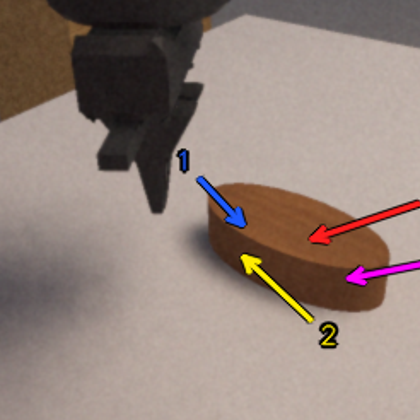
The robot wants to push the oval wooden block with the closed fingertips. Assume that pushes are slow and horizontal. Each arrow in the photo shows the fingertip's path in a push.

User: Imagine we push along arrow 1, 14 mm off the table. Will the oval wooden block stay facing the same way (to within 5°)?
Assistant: No.
